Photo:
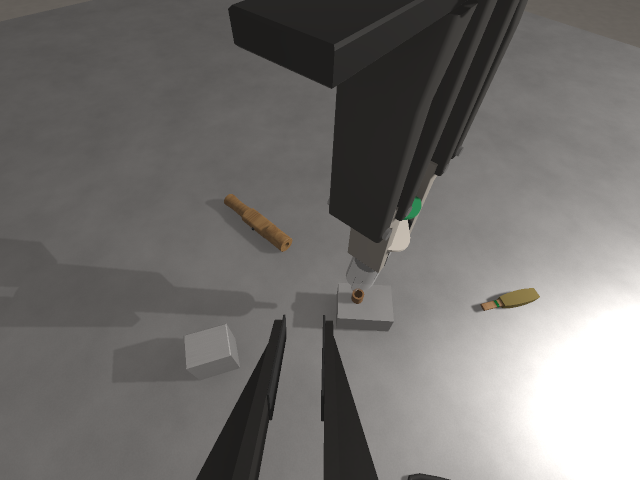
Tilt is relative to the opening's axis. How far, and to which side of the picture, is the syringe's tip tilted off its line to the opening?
6.4° to the left
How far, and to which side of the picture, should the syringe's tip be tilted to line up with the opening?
6.4° to the right
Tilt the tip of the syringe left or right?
Right
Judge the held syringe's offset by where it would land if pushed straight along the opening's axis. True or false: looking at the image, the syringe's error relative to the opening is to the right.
False
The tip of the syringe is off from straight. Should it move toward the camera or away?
away
